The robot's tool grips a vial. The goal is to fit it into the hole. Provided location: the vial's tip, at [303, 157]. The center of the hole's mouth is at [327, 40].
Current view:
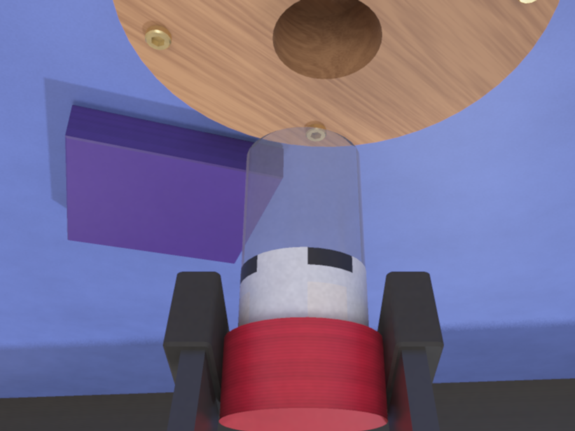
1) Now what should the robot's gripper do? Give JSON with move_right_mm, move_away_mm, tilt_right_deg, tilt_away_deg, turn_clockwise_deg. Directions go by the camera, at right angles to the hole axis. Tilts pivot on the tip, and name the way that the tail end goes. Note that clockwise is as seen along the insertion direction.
{"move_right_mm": 6.0, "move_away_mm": 0.6, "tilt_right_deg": 0, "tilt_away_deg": -2, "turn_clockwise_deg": 0}
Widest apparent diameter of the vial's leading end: 101 px
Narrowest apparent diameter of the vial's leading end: 58 px
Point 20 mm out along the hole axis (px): [329, 103]
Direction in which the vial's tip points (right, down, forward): [0.00, -0.90, 0.44]
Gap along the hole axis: 35.3 mm
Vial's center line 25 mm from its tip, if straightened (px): [304, 263]
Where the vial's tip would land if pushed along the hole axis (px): [302, 38]
